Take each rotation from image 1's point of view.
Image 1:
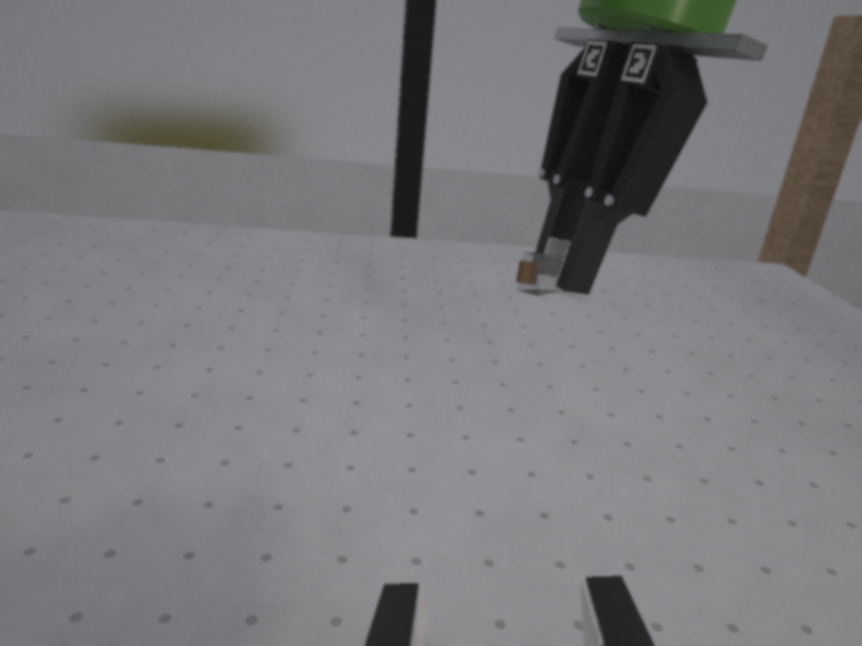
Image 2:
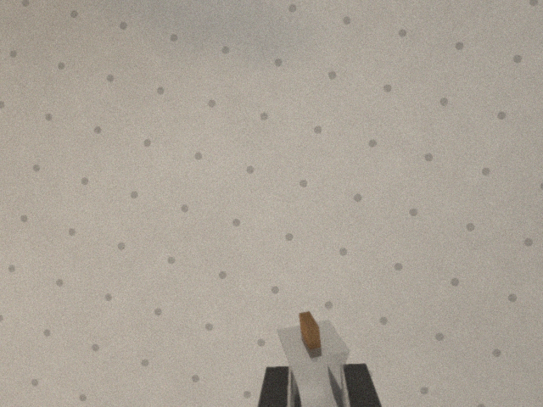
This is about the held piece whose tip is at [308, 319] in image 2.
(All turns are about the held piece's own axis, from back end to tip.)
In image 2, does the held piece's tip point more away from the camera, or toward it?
toward
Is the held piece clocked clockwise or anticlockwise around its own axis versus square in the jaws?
anticlockwise
